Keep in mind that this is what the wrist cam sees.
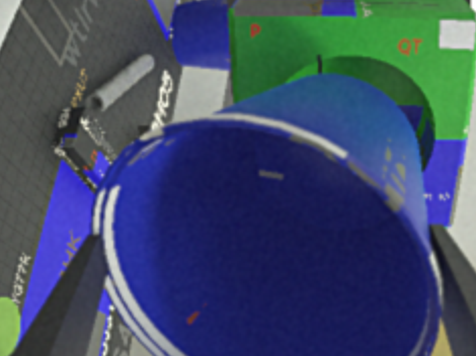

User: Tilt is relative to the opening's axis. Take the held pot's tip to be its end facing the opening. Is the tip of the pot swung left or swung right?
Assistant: It's swung right.
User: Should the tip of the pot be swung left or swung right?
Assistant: It should be swung left.
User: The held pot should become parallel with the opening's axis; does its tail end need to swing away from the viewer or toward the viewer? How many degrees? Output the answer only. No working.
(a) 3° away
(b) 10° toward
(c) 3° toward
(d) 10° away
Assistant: a
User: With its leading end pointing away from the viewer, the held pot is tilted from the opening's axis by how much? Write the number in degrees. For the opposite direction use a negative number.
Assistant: 3
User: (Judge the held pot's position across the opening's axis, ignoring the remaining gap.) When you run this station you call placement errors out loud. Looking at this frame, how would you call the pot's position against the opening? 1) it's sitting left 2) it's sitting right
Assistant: 1
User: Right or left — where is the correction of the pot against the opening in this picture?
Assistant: Right
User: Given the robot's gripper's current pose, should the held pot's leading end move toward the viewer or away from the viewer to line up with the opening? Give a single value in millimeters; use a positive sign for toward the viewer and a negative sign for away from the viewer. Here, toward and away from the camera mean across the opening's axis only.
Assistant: 0.3
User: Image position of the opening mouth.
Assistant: (350, 138)
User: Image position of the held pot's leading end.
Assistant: (333, 157)
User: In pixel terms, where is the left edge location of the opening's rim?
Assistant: (264, 140)
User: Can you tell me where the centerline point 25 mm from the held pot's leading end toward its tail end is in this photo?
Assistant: (310, 196)
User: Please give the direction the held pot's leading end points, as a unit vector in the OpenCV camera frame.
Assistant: [0.40, -0.42, 0.81]
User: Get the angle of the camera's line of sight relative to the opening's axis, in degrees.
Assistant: 26°
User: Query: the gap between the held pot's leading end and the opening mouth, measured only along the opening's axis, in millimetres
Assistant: 12.5 mm
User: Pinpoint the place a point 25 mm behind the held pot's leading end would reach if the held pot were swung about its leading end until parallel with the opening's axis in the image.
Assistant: (333, 202)
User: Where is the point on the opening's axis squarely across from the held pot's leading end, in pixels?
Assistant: (351, 156)
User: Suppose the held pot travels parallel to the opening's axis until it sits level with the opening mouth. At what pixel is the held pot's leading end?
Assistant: (333, 139)
